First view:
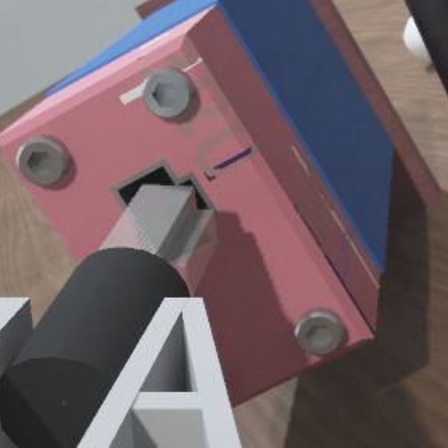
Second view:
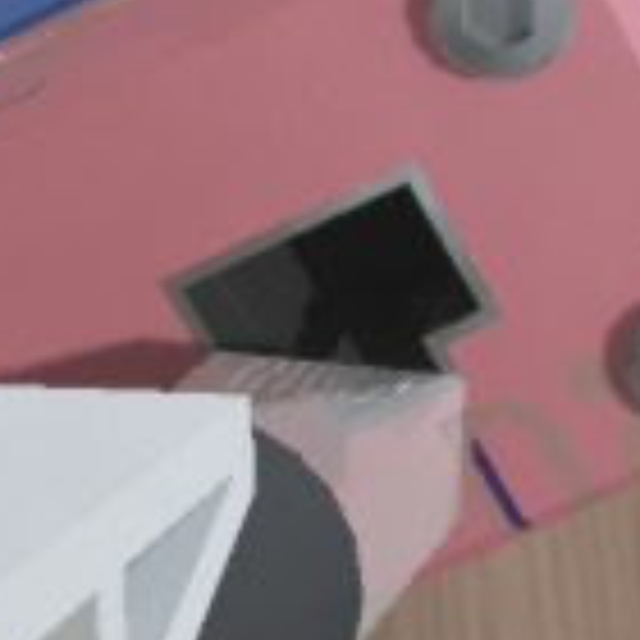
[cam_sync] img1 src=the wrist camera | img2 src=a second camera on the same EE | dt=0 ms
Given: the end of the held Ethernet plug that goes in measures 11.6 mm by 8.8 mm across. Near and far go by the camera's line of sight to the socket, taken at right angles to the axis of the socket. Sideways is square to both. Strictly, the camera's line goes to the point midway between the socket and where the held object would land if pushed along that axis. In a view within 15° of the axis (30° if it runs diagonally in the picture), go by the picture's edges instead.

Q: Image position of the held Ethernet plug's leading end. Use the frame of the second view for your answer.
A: [339, 431]
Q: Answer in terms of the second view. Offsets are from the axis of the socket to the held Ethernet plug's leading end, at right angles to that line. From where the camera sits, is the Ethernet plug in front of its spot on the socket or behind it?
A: behind
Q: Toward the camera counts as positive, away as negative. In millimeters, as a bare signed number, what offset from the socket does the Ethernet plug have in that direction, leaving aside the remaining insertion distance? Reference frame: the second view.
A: -2
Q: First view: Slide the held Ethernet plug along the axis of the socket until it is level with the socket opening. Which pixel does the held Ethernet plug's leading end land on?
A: [186, 202]
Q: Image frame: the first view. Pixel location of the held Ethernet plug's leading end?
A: [173, 224]
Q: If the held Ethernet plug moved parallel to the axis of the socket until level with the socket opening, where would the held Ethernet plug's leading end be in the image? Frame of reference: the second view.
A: [372, 360]
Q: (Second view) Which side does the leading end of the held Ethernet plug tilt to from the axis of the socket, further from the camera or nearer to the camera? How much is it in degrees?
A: Further, 1 degree
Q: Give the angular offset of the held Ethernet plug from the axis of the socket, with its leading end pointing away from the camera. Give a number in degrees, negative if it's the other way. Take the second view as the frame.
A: +1
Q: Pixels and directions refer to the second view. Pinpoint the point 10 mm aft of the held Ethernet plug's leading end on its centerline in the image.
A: [253, 520]
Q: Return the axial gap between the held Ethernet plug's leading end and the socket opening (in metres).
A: 0.007 m
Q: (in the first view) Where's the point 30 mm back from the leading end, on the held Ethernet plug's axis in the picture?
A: [81, 386]
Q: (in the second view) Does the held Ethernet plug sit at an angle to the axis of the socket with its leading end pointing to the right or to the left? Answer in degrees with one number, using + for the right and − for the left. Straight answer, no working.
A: +10
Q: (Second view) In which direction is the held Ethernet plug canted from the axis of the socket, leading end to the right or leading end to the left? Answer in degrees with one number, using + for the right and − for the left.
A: +10
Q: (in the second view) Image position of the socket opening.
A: [332, 299]
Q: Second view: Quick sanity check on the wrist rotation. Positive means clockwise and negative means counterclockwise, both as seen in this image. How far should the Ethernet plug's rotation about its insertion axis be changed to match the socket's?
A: -29°
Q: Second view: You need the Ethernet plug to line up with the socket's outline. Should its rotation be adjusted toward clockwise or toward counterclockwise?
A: It should be adjusted toward counterclockwise.
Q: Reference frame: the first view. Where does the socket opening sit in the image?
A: [164, 215]
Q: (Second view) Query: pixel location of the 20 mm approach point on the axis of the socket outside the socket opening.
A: [225, 502]
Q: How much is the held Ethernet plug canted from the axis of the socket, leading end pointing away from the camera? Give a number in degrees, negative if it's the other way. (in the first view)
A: -10
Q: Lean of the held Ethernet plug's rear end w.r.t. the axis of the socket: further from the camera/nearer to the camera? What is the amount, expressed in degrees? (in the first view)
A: Further, 10 degrees
